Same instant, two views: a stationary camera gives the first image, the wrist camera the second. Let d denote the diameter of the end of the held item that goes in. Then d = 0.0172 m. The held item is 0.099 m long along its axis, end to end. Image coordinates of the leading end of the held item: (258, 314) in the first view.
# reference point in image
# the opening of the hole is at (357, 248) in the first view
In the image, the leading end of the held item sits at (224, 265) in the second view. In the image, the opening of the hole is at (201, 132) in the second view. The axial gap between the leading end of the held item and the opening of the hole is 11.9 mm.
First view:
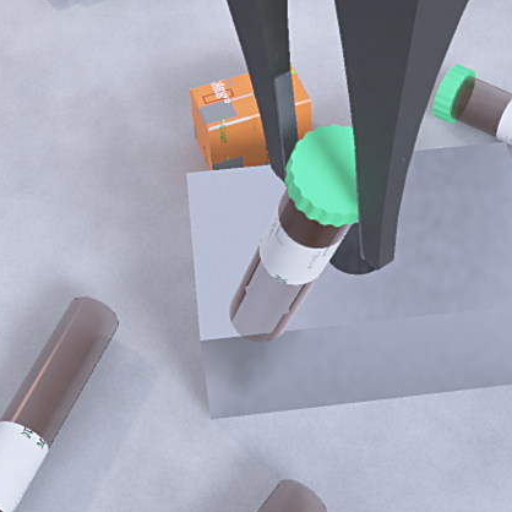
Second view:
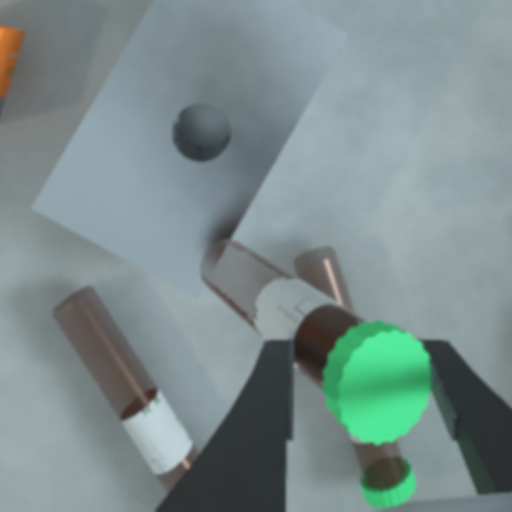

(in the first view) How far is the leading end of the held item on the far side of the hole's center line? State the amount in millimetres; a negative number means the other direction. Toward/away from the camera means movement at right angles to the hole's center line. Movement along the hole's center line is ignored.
-31

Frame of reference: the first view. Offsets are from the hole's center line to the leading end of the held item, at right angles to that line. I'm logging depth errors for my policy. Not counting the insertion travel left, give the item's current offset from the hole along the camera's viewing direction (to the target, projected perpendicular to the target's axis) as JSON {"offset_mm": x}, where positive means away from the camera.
{"offset_mm": -31}

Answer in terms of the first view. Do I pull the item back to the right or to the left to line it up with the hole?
right

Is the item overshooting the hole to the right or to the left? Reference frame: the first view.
left

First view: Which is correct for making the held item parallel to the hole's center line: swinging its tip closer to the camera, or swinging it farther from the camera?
Closer

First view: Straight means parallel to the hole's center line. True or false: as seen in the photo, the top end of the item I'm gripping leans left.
False

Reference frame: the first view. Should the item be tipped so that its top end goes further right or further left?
left

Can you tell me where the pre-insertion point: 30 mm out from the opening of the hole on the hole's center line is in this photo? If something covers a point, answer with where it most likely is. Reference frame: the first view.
(358, 185)

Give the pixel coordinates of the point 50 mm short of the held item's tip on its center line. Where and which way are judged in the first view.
(294, 250)

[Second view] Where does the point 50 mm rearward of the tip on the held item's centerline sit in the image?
(286, 311)

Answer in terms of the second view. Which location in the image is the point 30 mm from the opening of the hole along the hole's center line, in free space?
(196, 142)

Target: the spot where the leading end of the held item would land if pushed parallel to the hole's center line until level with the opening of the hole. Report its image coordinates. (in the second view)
(225, 255)

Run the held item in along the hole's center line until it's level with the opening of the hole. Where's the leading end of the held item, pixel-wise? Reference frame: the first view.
(260, 337)

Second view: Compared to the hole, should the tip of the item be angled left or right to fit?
Right.

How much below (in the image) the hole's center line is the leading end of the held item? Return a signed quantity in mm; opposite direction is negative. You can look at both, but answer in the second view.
+42

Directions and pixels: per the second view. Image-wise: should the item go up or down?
Up
